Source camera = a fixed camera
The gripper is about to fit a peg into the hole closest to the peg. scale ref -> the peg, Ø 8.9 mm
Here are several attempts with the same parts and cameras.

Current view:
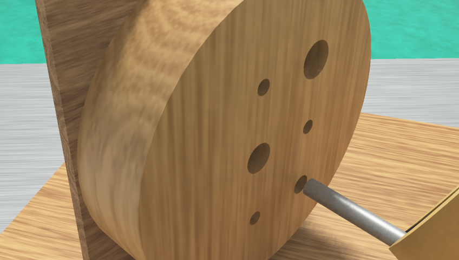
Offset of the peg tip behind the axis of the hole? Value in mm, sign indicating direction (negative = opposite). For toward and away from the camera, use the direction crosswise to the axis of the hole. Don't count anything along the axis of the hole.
-6.3
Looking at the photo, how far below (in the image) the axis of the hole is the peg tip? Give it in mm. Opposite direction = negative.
-1.2
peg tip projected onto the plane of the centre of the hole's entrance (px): (297, 179)

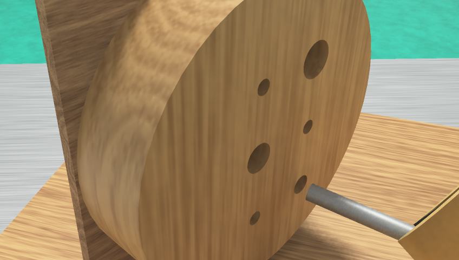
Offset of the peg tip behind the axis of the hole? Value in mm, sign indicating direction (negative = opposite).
-2.3
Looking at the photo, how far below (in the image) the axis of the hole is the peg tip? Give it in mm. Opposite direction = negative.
+1.0
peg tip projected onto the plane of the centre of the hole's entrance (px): (297, 185)
